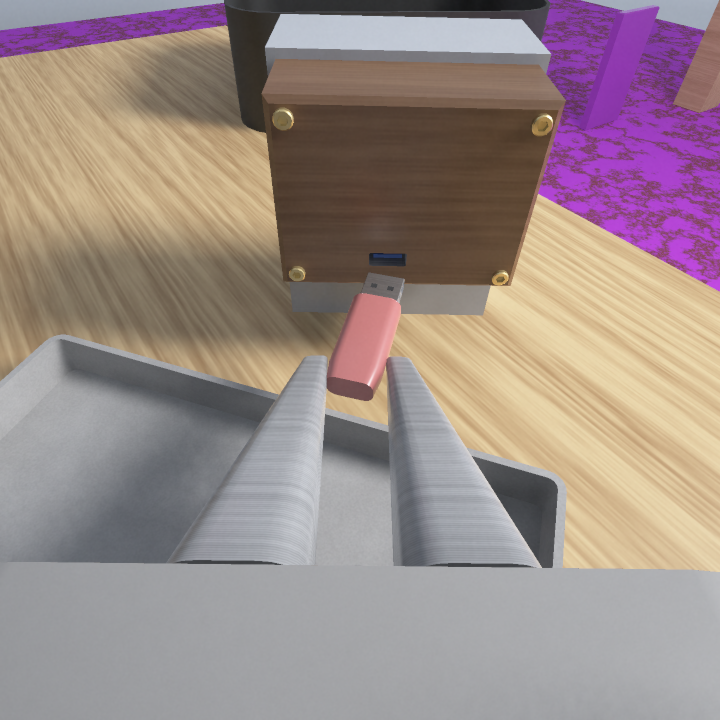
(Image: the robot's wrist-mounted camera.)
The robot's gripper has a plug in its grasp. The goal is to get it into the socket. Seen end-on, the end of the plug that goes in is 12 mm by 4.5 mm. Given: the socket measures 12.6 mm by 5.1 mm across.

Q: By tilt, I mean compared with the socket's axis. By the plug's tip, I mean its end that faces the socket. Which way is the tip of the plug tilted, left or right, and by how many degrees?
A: Right, 14.8 degrees
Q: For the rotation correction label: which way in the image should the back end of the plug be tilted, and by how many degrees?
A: Right, 14.8°
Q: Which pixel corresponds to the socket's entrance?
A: (387, 259)
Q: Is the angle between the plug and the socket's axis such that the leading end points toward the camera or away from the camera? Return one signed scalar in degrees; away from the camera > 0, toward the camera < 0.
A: -4.5
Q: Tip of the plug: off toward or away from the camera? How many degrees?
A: Toward, 4.5°
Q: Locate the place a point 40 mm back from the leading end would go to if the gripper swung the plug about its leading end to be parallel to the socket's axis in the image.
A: (390, 371)
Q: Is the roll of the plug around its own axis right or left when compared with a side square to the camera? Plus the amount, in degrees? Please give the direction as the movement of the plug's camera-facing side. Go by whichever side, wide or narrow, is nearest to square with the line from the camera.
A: left, 11.4°
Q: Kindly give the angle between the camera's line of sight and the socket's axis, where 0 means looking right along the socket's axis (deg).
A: 35.2°
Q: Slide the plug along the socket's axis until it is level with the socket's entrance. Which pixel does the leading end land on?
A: (385, 261)
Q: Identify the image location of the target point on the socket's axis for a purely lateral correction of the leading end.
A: (388, 278)
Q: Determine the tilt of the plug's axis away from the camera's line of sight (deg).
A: 44.1°
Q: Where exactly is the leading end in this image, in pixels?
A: (386, 280)
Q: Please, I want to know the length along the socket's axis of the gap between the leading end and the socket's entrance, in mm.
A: 10 mm
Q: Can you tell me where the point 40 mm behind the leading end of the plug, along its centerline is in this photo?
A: (353, 377)
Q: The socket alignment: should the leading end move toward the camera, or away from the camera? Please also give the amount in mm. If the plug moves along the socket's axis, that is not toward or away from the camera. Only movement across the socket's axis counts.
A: 0 mm
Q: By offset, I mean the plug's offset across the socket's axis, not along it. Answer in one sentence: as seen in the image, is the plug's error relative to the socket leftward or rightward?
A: Its error is leftward.
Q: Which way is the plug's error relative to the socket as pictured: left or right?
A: Left
